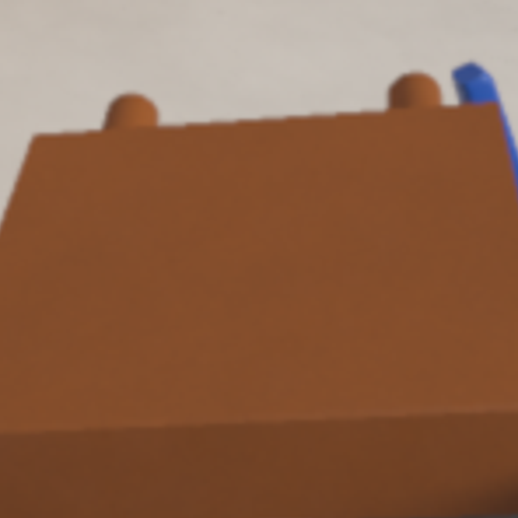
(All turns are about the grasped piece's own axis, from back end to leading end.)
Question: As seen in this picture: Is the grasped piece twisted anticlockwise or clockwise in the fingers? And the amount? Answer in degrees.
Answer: Anticlockwise, 7°
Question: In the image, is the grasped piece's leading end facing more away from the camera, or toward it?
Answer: Away
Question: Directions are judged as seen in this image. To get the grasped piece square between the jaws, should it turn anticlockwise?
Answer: No
